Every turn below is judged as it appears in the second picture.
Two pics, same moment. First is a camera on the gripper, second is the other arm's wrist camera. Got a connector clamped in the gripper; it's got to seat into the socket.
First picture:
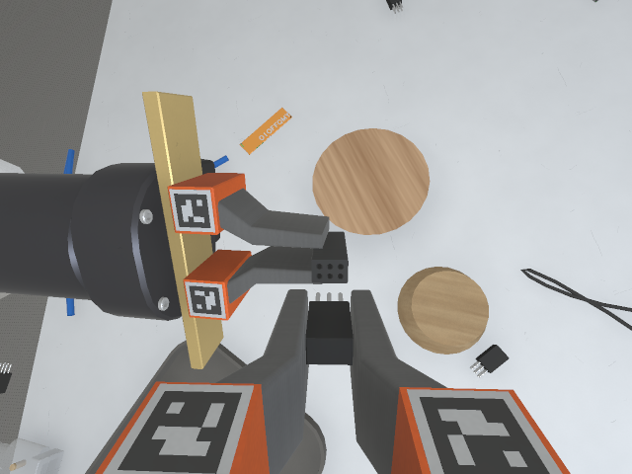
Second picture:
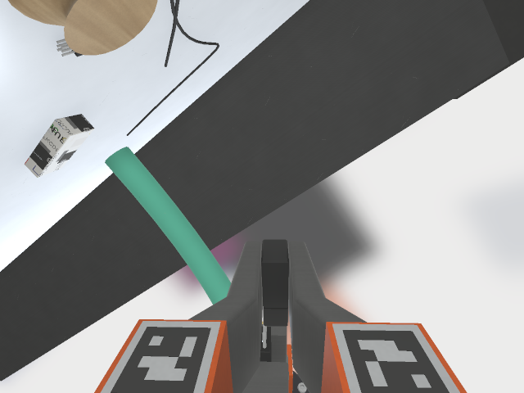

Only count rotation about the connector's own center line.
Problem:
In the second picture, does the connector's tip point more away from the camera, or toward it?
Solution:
toward
